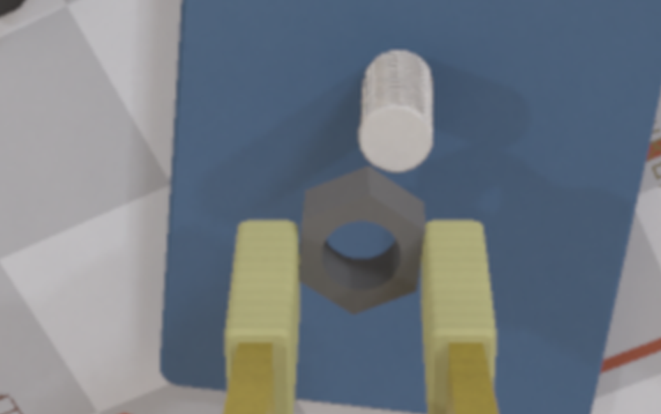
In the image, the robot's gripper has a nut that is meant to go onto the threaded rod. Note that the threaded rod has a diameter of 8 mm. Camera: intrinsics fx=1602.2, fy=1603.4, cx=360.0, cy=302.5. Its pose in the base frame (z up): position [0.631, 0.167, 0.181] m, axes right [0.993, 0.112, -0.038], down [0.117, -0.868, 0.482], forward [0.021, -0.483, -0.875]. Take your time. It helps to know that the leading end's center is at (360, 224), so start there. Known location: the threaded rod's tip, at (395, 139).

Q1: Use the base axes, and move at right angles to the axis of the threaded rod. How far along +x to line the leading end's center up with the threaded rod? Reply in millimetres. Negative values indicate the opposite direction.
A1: 2.6
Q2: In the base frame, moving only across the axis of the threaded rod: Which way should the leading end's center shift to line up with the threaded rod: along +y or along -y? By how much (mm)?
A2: 10.2 mm +y
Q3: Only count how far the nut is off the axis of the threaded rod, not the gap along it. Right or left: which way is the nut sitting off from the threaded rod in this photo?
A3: left
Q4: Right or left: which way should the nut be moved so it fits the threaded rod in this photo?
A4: right
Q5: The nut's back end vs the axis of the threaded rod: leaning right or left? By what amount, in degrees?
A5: 3° right
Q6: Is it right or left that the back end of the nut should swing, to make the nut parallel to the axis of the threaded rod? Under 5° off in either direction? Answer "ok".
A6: ok
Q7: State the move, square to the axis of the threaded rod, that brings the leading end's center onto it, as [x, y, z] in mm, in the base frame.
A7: [2.6, 10.2, 0.0]
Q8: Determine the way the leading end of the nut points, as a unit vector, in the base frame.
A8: [-0.05, 0.04, -1.00]
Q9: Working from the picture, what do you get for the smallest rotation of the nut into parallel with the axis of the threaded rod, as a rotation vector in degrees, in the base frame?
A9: [-3, -3, 0]
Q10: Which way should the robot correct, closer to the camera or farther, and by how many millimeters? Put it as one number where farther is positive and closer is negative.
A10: -10.1 mm
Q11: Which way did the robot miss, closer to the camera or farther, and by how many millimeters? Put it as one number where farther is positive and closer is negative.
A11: +10.1 mm
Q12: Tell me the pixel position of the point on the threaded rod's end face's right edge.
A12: (431, 142)
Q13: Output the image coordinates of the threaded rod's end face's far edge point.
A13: (393, 172)
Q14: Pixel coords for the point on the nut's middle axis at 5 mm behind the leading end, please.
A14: (361, 247)
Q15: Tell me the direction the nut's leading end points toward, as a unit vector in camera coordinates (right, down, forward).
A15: [0.00, -0.53, 0.85]
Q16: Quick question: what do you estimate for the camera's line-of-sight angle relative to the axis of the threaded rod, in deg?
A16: 23
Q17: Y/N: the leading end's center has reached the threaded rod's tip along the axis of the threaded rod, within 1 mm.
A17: Yes
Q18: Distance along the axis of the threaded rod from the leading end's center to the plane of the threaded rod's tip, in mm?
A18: 0.6 mm
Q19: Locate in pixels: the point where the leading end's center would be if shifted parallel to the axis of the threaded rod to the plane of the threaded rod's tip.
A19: (361, 222)
